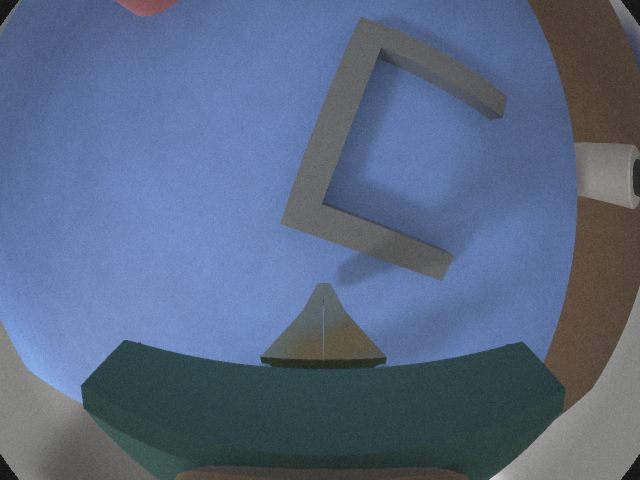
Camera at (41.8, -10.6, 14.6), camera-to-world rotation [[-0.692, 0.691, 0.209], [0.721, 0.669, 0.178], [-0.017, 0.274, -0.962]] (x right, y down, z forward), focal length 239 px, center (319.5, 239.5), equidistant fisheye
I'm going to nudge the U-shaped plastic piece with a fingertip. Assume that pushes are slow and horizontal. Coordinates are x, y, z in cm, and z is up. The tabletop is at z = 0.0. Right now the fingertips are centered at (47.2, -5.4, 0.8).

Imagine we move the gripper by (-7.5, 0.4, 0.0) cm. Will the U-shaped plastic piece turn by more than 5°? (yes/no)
yes

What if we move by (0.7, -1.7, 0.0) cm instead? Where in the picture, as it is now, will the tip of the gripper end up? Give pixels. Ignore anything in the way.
(298, 282)
